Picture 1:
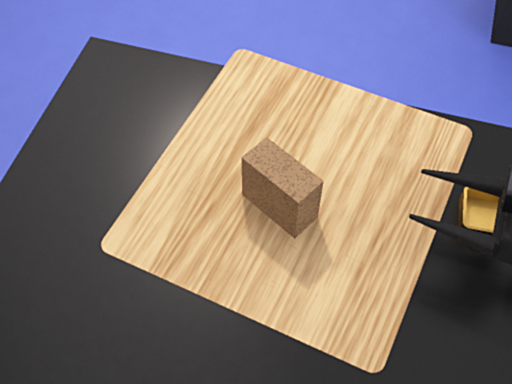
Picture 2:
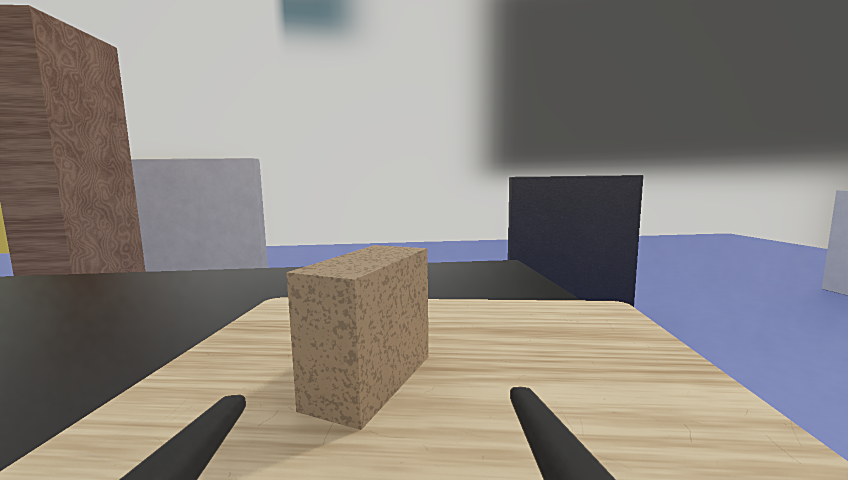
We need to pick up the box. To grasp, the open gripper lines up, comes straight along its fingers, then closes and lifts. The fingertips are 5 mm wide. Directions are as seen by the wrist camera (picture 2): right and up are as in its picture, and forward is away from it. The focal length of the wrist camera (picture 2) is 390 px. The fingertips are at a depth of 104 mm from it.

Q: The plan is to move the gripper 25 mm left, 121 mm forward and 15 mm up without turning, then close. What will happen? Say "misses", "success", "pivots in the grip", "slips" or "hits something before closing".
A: slips

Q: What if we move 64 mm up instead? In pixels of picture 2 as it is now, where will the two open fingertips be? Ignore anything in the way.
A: (245, 159) and (509, 156)

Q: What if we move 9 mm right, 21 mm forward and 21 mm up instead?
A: (305, 307) and (524, 302)

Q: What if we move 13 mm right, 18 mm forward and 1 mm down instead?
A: (315, 379) and (539, 373)

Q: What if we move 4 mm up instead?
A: (245, 387) and (509, 379)
